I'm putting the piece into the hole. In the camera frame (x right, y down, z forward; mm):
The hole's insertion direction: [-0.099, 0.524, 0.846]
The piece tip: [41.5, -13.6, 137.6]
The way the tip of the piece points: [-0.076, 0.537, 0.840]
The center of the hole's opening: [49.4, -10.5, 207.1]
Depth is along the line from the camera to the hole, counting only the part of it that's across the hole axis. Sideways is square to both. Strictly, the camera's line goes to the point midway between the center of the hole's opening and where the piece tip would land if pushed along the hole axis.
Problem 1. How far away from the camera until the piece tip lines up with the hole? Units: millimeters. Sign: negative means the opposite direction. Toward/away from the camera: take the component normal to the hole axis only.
36.4

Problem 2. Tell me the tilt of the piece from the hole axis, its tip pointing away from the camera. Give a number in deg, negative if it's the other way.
0

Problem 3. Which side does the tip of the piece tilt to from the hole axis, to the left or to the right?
right
